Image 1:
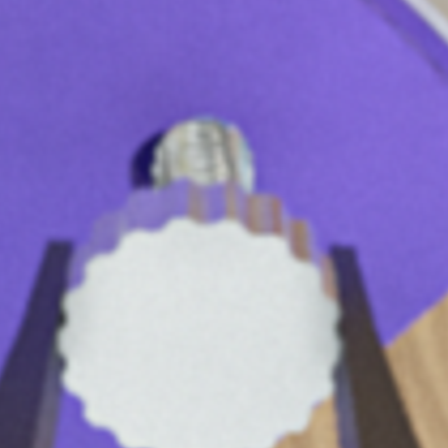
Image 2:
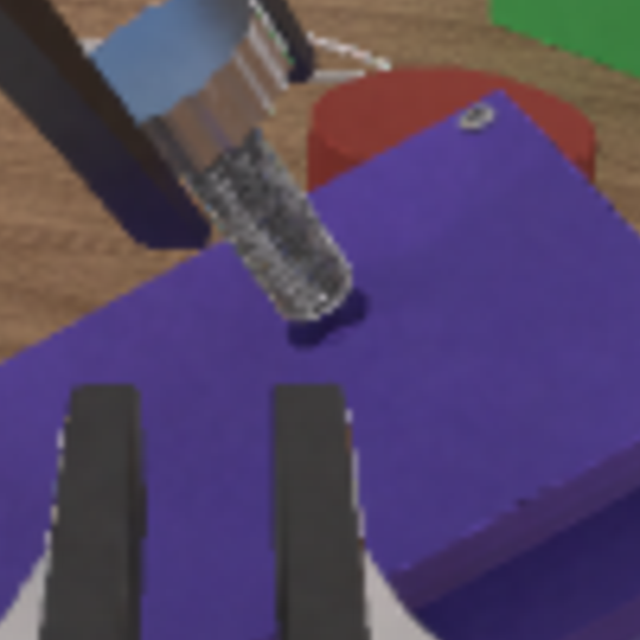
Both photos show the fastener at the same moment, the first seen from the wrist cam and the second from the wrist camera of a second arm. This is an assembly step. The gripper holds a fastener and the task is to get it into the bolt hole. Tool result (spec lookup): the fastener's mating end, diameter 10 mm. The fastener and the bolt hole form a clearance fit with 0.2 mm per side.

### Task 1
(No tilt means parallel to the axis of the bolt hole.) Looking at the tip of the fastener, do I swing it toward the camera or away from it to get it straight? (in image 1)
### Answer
Toward

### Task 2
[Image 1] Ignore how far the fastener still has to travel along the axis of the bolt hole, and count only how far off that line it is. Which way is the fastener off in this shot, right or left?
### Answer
It's off to the right.

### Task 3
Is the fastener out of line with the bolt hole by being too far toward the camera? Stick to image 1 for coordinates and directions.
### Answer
Yes

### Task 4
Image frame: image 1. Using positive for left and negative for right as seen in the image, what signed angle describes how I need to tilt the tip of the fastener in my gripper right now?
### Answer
4°

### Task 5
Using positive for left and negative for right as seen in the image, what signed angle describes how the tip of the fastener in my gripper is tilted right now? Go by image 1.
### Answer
-4°

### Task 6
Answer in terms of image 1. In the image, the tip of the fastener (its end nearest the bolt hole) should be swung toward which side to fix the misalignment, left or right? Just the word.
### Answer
left
